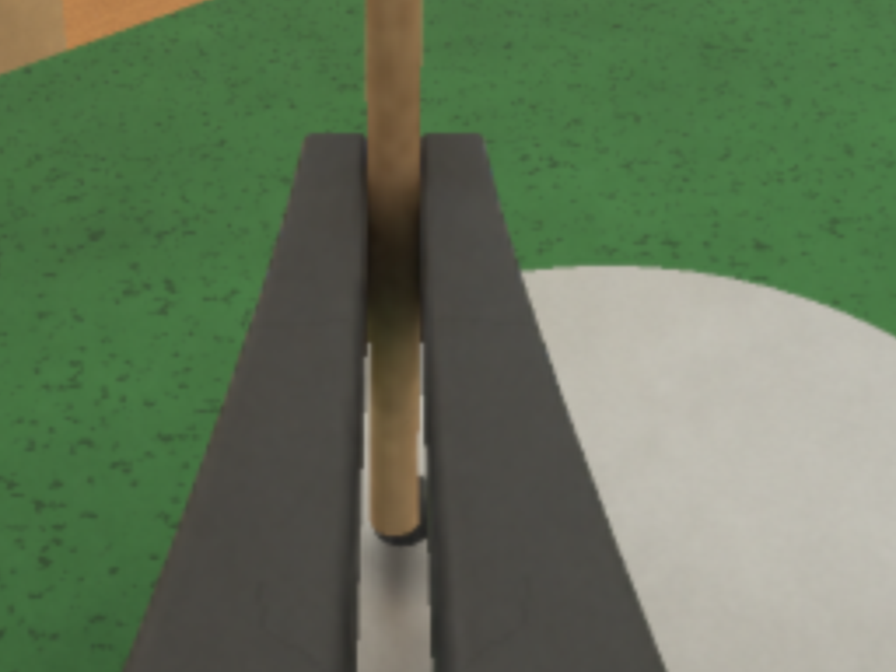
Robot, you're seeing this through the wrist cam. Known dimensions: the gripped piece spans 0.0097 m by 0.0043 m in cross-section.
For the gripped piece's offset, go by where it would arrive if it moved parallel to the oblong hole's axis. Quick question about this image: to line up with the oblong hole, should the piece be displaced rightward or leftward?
It should be displaced rightward.
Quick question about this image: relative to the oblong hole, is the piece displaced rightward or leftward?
It's displaced leftward.
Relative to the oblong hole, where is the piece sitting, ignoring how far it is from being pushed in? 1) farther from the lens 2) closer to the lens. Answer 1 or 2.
2
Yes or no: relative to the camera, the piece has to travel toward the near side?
No
